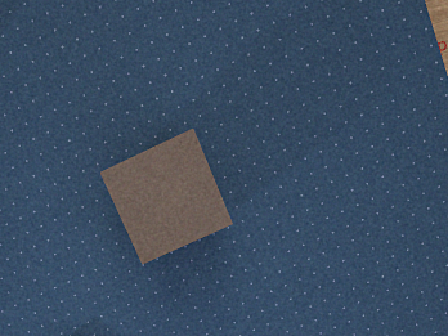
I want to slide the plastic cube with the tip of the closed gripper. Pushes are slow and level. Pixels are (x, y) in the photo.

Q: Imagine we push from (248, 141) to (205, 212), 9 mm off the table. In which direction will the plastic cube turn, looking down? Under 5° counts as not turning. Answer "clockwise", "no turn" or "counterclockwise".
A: clockwise
